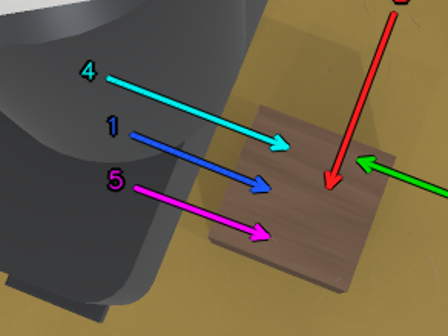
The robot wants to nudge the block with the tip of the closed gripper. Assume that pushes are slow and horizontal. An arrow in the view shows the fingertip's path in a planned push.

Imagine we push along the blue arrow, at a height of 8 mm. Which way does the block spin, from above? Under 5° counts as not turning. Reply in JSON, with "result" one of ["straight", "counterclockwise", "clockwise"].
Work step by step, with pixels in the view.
The push goes from (132, 134) to (267, 188).
In the view, it goes mostly right.
The center of mass is at (300, 201).
The push's line passes through the center of mass.
Pushing right, through the center of mass, slides it with almost no turn.
Answer: {"result": "straight"}
